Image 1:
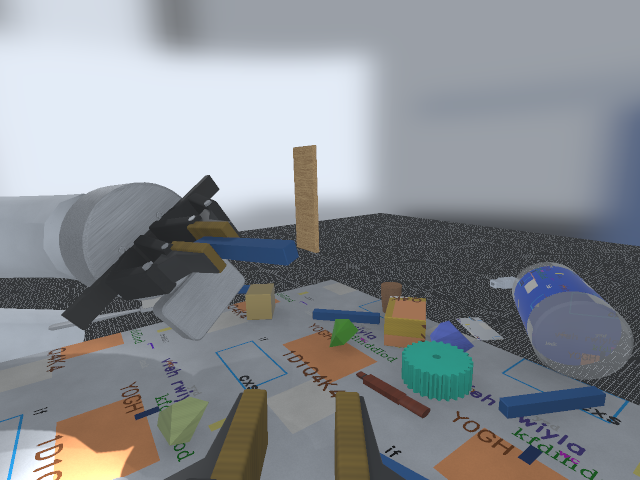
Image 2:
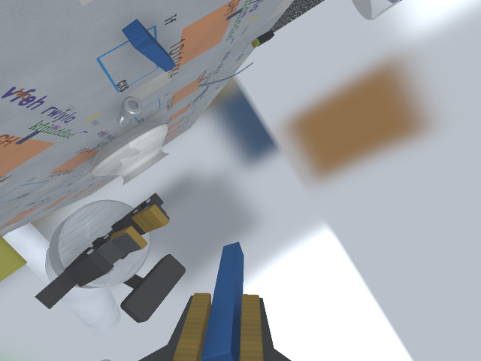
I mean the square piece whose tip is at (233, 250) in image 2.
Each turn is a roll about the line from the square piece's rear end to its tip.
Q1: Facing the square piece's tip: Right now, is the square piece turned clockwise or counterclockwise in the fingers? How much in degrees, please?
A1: 19° clockwise
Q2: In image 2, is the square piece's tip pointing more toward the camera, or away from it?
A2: Away
